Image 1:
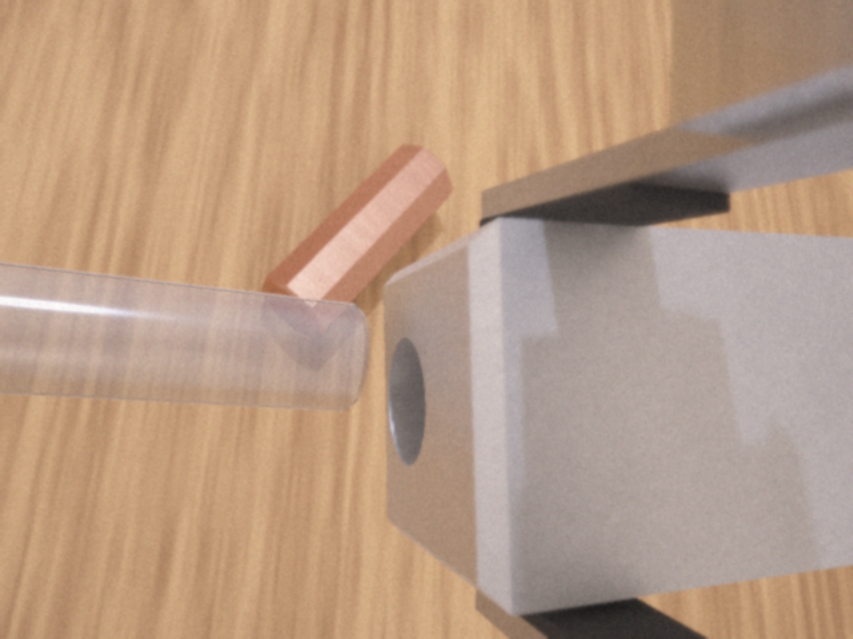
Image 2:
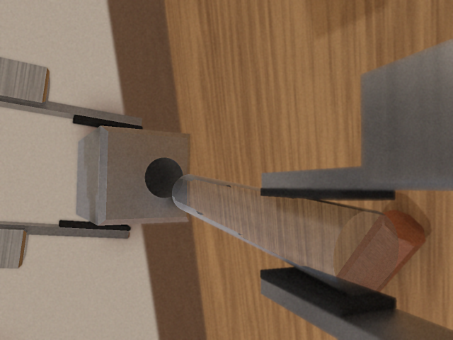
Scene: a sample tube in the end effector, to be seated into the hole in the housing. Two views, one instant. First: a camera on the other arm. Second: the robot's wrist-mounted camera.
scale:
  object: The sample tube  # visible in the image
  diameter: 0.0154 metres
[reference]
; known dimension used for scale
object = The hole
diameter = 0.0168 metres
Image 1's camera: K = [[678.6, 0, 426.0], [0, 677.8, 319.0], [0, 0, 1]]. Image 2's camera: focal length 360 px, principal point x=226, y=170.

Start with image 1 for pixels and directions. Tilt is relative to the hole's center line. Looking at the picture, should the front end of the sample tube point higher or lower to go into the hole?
higher
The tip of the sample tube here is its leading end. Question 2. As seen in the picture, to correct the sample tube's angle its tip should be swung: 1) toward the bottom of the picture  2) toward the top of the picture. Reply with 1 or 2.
2
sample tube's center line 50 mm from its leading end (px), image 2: x=245, y=211
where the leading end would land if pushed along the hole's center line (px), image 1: x=386, y=357
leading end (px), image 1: x=353, y=357
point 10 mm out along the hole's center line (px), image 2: x=173, y=177
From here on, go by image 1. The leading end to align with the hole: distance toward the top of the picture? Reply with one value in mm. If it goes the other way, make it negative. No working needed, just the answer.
-6.1
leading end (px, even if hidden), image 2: x=189, y=192
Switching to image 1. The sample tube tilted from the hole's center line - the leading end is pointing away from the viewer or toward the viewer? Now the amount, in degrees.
away, 5.3°
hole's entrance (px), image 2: x=164, y=177
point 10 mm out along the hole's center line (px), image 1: x=330, y=403
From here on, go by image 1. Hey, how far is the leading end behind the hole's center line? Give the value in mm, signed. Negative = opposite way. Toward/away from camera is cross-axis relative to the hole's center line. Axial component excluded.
9.0
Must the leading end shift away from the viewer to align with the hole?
no
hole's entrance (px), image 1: x=405, y=401
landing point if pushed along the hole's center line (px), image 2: x=184, y=192
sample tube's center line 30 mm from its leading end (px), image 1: x=125, y=338
